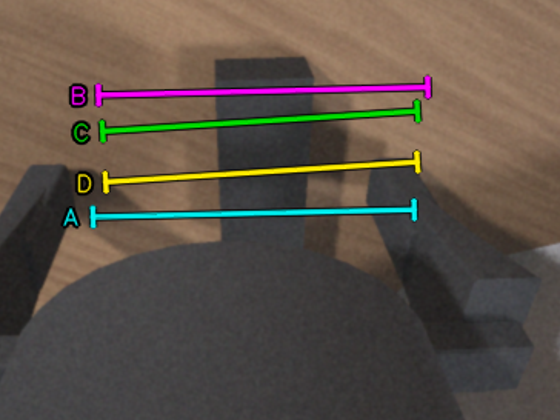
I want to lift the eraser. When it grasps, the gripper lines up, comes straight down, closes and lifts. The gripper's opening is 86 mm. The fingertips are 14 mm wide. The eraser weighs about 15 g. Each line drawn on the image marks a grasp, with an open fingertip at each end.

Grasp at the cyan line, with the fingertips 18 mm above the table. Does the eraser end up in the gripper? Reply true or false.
false
